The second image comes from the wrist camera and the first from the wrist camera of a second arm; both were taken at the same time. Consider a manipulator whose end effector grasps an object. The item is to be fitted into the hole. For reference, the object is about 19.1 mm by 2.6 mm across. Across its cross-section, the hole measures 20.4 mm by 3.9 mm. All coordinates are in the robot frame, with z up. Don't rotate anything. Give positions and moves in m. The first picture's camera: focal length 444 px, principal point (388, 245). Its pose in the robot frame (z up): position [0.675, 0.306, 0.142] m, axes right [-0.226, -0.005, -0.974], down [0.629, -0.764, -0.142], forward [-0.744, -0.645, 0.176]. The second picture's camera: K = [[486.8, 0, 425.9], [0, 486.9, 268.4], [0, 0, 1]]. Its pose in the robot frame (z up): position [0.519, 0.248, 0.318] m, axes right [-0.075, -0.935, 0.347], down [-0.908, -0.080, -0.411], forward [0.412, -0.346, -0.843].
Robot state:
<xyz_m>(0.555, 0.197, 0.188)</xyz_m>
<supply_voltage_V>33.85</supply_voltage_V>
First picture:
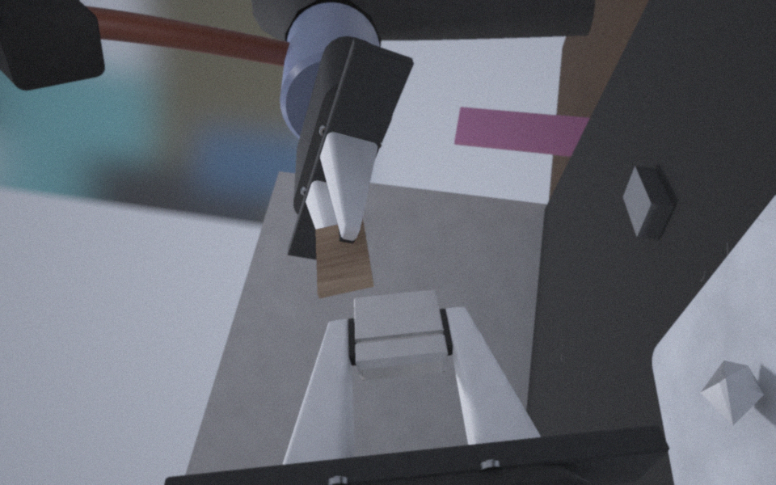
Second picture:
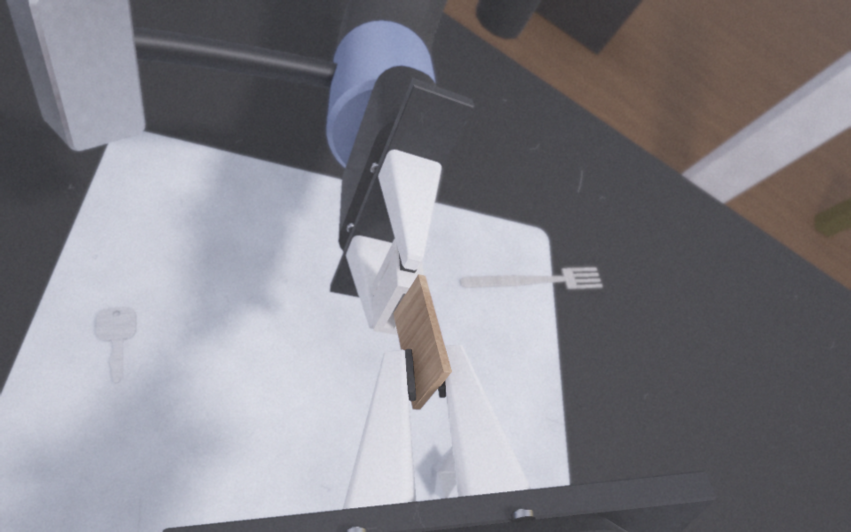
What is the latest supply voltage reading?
33.85 V

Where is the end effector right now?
(0.555, 0.197, 0.188)

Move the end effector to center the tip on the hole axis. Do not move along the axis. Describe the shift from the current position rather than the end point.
(-0.005, -0.001, -0.016)

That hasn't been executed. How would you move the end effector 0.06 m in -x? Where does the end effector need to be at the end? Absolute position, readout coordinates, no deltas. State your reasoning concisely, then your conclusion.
Now at (0.555, 0.197, 0.188)
Move by (-0.060, 0.000, 0.000)
x: 0.555 - 0.060 = 0.495
y: 0.197 + 0.000 = 0.197
z: 0.188 + 0.000 = 0.188
Answer: (0.495, 0.197, 0.188)
